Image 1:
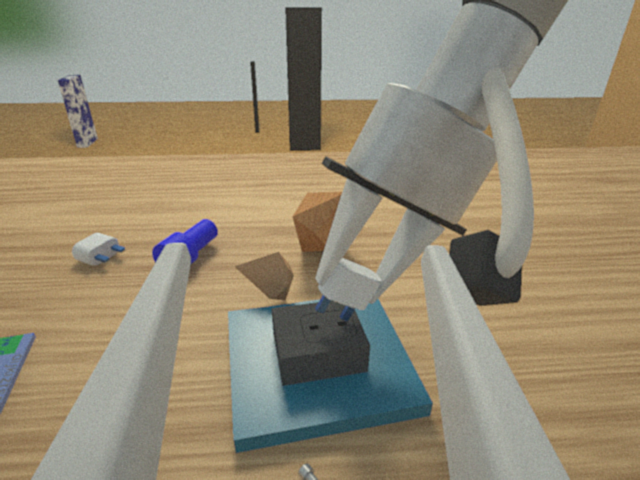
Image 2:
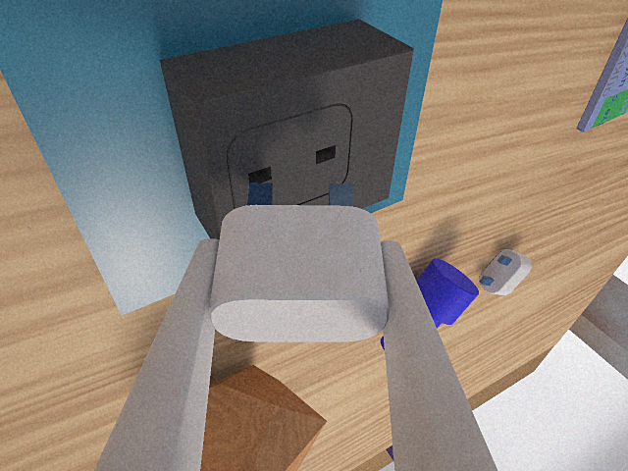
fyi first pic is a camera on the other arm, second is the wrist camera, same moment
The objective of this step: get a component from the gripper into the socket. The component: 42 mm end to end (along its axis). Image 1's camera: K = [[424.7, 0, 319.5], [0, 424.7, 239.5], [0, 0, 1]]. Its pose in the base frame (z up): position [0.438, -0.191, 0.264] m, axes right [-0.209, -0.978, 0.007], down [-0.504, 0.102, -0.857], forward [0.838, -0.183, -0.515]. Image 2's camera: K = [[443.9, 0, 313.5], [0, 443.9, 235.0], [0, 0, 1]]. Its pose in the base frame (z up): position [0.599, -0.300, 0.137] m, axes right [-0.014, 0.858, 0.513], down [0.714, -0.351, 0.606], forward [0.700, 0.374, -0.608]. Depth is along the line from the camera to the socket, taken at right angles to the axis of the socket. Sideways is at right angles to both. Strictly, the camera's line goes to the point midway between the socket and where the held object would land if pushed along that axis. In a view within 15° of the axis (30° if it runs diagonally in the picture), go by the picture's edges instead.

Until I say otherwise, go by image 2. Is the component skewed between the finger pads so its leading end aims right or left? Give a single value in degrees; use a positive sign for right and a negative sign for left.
0
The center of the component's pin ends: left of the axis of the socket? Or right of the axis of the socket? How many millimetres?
Left, 2.9 mm
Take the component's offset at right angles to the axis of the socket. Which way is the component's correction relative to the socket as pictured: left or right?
Right
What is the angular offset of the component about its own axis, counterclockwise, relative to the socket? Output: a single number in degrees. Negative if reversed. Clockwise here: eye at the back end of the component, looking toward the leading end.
1
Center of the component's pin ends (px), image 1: (331, 315)
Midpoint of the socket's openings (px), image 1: (328, 325)
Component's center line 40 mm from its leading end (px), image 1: (357, 271)
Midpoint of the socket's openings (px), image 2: (294, 165)
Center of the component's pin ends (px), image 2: (300, 187)
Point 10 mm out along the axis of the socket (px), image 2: (311, 183)
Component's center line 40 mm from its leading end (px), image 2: (299, 314)
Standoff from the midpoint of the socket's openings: 8.7 mm
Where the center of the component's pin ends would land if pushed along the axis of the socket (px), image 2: (286, 171)
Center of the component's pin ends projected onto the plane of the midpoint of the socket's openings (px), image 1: (331, 324)
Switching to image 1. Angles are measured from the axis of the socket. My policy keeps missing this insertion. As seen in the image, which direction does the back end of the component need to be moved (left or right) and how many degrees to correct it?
Left, 27 degrees
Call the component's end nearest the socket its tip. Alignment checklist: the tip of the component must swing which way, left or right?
right
